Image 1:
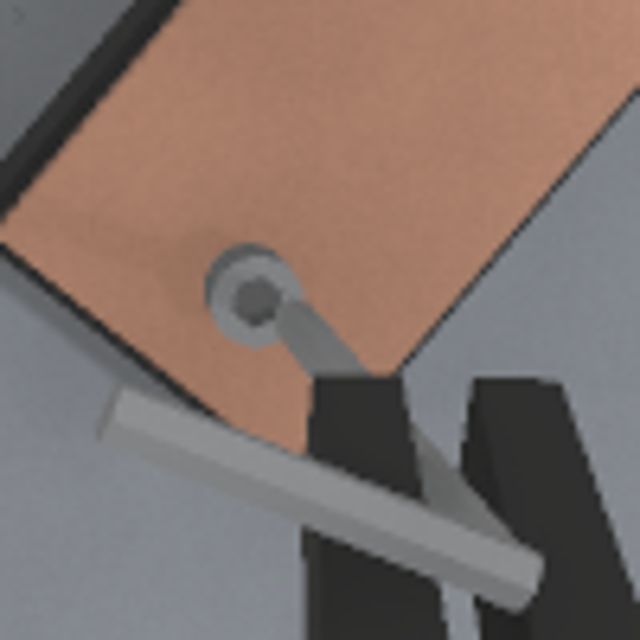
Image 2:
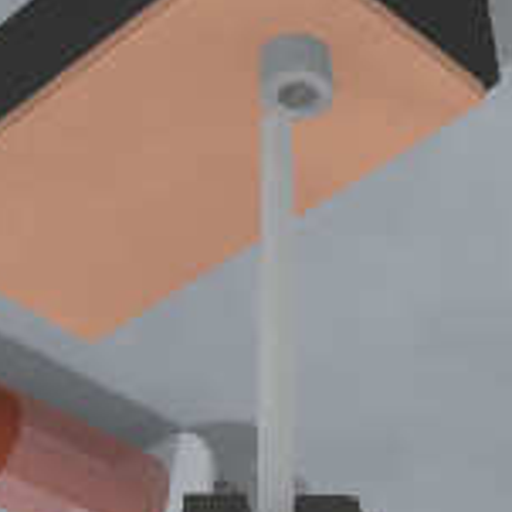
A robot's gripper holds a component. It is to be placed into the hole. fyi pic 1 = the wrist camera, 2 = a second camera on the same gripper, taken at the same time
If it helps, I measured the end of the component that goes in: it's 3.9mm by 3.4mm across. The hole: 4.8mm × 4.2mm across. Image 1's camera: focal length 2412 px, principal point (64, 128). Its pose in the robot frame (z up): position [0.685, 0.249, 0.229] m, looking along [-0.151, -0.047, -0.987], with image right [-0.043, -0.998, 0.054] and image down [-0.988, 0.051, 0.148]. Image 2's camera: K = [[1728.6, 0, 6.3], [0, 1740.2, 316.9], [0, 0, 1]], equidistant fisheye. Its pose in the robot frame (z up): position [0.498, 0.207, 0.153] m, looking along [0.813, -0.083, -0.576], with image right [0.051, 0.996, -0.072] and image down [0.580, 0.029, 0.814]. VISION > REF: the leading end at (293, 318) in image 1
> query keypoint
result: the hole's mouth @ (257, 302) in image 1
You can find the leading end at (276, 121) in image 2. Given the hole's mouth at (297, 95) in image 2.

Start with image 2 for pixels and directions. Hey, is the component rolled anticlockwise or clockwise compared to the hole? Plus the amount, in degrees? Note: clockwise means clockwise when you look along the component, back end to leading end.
Hard to tell from this view: somewhere between 10.0 degrees anticlockwise and 43.0 degrees anticlockwise. A closer look or another angle would help.

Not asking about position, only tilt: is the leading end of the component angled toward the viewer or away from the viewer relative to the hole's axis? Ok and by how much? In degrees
1.0 degrees toward

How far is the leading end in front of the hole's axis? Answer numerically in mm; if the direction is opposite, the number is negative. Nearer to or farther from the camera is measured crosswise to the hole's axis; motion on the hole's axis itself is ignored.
+0.8
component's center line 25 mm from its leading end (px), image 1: (348, 386)
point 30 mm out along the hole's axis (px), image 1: (311, 389)
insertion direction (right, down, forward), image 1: [-0.05, -0.15, 0.99]
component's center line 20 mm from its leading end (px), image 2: (276, 273)
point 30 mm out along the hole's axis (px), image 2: (306, 320)
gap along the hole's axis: 4.4 mm
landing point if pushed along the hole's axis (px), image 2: (275, 91)
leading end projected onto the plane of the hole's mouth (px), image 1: (286, 307)
